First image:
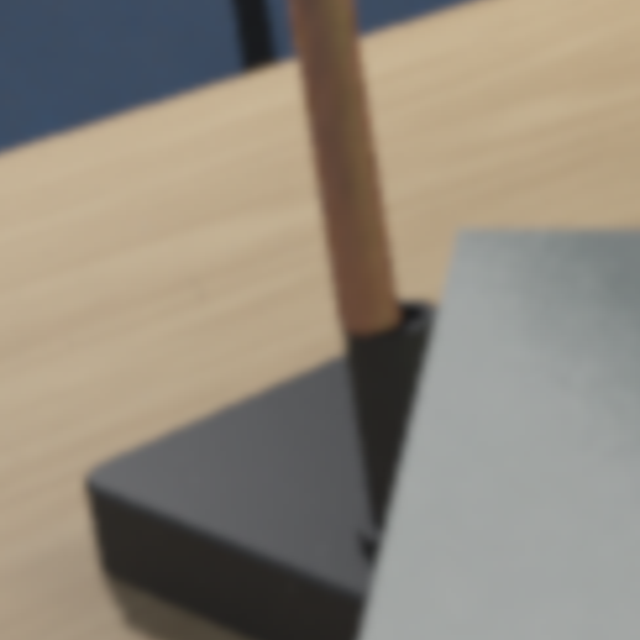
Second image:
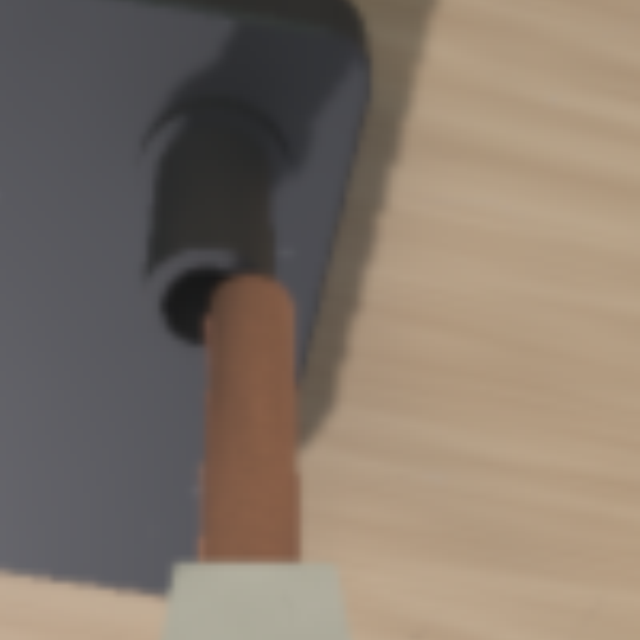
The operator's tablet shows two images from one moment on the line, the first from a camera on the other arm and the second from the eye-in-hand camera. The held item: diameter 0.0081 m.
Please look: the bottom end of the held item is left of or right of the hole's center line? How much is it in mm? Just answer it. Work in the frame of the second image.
Right, 4.3 mm
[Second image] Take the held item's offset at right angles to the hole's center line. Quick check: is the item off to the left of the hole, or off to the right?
It's off to the right.
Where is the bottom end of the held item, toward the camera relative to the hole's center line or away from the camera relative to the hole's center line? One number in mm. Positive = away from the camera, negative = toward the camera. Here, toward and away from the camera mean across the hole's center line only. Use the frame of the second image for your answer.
-0.4
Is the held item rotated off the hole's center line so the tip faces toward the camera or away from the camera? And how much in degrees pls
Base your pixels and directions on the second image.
0 deg
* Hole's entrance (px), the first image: (390, 317)
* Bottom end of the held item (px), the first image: (369, 321)
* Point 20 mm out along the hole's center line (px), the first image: (368, 171)
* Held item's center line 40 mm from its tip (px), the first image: (324, 21)
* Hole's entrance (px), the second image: (207, 307)
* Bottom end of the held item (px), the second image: (251, 311)
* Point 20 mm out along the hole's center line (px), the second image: (202, 422)
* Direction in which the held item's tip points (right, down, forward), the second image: [0.00, -0.48, 0.88]
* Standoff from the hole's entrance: 1.2 mm
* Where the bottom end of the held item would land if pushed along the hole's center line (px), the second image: (251, 305)
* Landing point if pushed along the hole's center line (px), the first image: (371, 329)
